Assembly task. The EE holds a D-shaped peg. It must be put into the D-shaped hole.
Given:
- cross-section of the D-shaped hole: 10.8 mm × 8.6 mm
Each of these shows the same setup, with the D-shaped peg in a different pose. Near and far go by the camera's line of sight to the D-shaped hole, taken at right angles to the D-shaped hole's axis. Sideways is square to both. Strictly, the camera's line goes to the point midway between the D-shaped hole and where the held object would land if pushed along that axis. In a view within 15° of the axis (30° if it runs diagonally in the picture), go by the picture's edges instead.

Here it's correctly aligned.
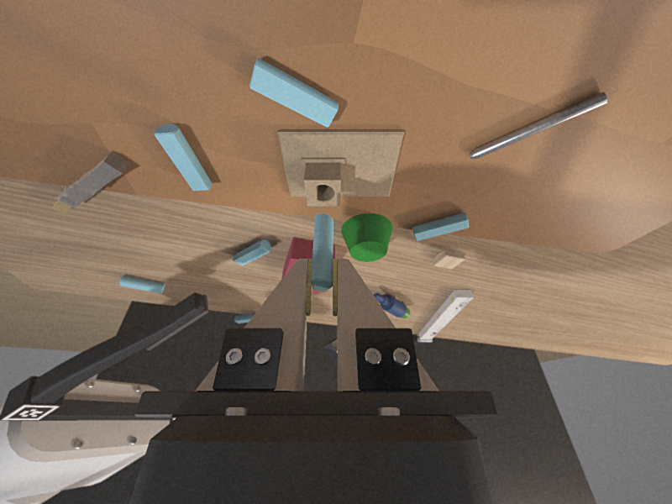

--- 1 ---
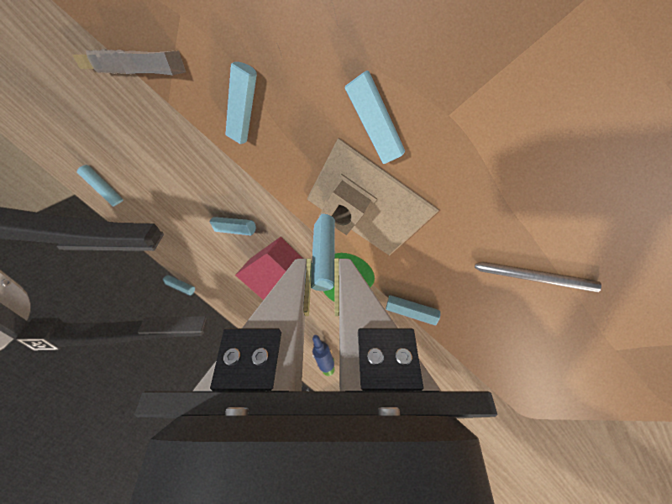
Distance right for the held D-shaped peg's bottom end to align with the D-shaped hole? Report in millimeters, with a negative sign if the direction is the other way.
4.9
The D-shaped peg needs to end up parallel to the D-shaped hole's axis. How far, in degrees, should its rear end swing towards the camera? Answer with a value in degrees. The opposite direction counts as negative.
3
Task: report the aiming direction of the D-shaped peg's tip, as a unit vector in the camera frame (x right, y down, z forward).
[0.00, -0.83, 0.55]

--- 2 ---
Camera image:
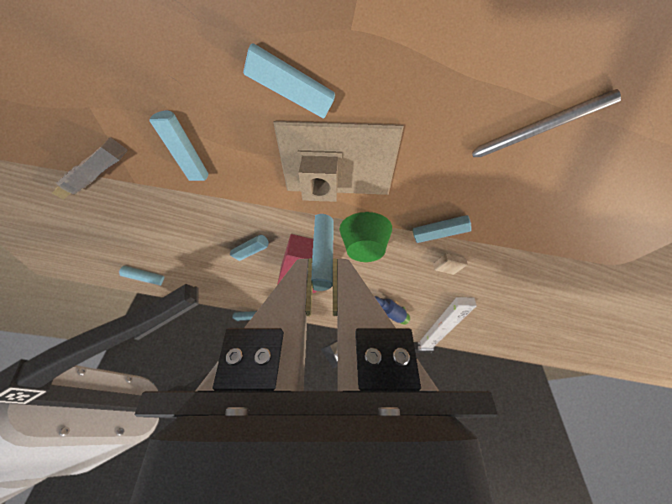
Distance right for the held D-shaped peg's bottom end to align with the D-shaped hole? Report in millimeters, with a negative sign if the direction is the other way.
-3.5
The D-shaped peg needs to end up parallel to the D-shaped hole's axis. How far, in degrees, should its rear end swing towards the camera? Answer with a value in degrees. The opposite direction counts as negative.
1
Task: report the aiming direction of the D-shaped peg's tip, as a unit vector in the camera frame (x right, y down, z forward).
[0.00, -0.83, 0.55]
